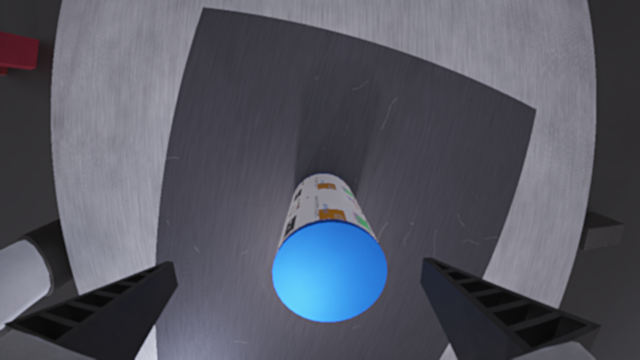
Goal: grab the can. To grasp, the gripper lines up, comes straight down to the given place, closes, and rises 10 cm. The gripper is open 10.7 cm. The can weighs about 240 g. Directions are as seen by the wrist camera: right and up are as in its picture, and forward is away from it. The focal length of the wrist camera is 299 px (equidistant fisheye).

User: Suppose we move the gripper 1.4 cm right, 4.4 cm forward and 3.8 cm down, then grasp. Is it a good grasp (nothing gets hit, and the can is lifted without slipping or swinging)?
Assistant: No.

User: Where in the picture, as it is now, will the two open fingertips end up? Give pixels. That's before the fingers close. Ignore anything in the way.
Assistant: (236, 313) and (415, 307)
